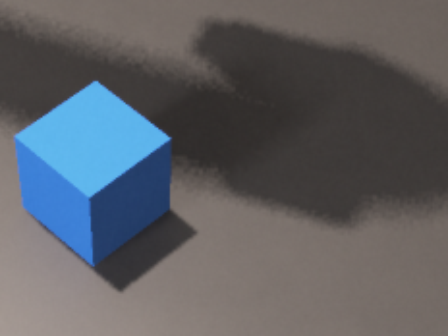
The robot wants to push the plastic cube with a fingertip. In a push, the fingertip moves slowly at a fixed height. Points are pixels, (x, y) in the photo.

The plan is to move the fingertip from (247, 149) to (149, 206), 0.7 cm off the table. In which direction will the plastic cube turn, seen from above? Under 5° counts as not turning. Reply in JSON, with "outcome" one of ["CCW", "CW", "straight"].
{"outcome": "CW"}
